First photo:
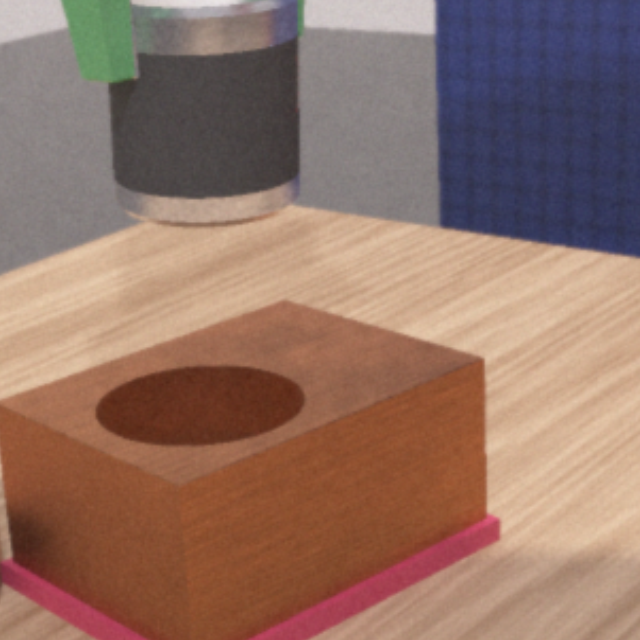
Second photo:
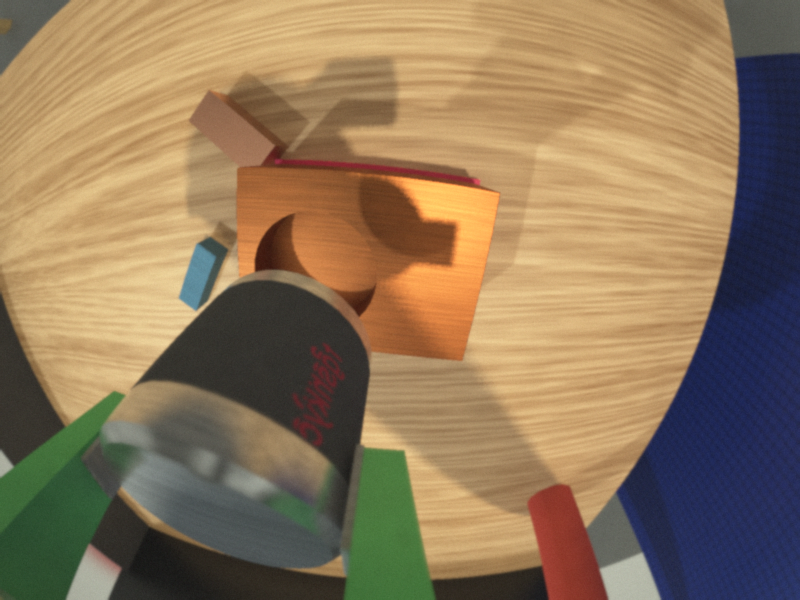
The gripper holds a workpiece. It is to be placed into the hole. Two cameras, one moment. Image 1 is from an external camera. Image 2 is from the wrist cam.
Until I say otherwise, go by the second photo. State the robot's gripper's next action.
Swing the workpiece's rear end 3° up in the image, pivoting on its leading end. Shift the workpiece 7 mm left. Then slide it straight in.
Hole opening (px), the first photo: (199, 403)
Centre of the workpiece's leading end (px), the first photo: (207, 201)
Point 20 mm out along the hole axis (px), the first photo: (193, 327)
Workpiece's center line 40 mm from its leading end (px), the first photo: (201, 36)
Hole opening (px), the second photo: (312, 275)
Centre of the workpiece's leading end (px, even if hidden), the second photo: (289, 345)
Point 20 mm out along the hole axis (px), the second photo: (297, 295)
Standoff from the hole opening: 50 mm
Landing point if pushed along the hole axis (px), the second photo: (329, 277)
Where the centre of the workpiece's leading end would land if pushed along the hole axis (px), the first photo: (221, 395)
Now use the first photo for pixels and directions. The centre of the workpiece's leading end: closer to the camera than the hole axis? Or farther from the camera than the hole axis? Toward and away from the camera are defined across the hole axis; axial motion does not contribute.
Farther
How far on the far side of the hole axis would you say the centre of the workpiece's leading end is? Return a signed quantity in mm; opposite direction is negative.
4
